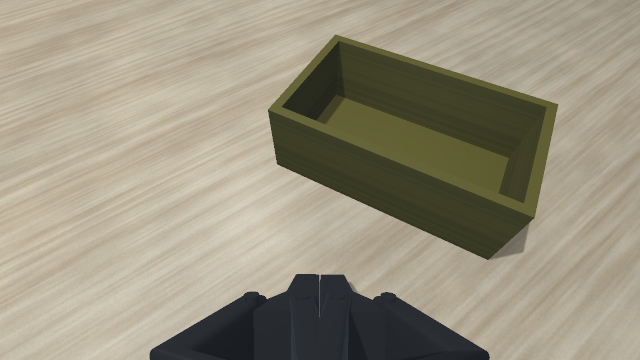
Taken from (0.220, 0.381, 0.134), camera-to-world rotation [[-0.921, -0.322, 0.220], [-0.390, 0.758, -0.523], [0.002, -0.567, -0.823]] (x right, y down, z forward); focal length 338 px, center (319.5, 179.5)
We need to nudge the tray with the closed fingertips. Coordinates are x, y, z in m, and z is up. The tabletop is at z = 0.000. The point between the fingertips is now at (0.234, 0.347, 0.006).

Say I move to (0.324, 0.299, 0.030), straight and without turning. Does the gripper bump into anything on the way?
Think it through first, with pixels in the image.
Path of the gripper's tip: (319, 293) to (176, 99)
Height above the table: 0.006 m to 0.030 m
Nothing is in the way.
Answer: No
